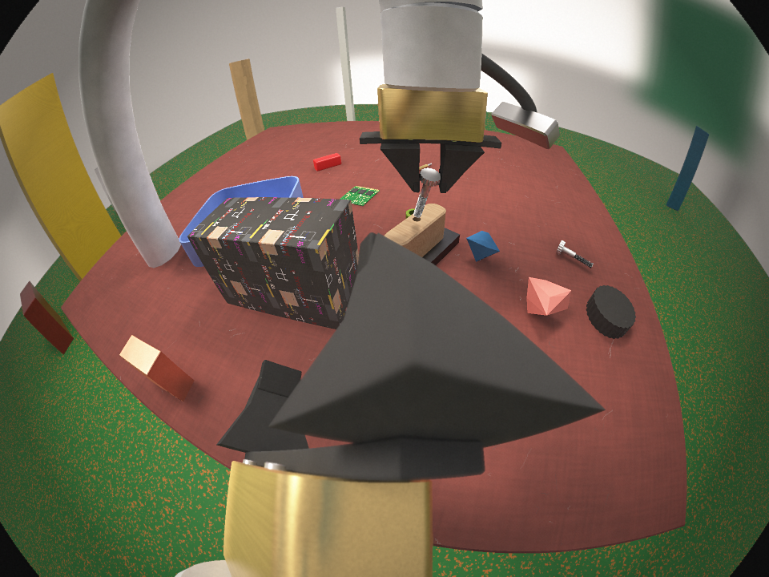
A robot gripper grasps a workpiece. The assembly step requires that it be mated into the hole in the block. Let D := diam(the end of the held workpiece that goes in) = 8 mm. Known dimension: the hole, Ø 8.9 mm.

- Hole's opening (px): [416, 219]
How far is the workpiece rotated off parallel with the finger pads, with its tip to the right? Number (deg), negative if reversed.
-12
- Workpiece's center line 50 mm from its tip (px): [430, 176]
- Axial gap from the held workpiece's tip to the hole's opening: 11.5 mm
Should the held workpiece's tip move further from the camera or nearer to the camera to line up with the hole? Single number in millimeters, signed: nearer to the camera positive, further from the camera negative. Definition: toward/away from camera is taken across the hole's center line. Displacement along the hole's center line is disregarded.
-9.6
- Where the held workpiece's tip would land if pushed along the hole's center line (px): [417, 224]
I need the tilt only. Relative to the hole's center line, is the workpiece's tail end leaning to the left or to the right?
Right
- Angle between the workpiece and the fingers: 17°
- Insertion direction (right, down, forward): [0.05, 0.67, 0.74]
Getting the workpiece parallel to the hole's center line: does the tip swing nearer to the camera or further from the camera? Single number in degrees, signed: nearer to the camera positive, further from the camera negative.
12
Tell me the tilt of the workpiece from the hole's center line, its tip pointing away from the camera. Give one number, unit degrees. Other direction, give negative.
12
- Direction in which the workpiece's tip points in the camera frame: [-0.14, 0.48, 0.87]
